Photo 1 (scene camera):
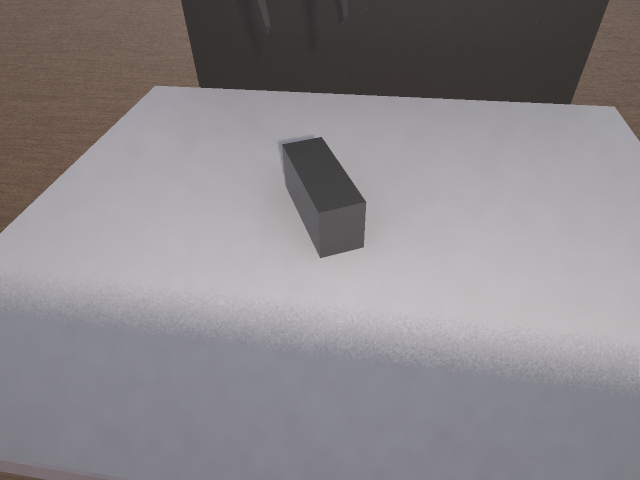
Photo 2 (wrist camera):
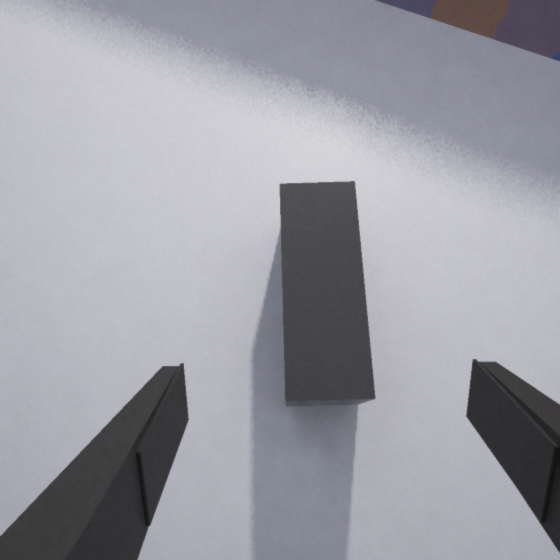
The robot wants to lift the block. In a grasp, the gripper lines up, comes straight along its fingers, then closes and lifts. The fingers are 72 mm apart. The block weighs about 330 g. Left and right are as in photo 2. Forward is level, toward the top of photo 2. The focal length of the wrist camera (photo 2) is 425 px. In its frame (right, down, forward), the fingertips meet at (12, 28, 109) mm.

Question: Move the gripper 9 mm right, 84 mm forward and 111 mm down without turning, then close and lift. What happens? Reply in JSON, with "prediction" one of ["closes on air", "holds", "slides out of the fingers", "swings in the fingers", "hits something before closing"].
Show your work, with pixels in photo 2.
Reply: Open fingertips: (257, 255) and (384, 252)
Their height above the table: 67 mm
Way in: clear.
Between the pads: nothing. They close 5 mm short of it.
Answer: {"prediction": "closes on air"}

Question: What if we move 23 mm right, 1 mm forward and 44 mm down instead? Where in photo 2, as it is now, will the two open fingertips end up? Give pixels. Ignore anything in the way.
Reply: (278, 399) and (483, 397)

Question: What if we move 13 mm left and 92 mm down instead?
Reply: (202, 407) and (359, 405)

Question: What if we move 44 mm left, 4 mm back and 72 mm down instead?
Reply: (118, 414) and (291, 412)

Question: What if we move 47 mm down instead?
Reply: (216, 402) and (416, 399)
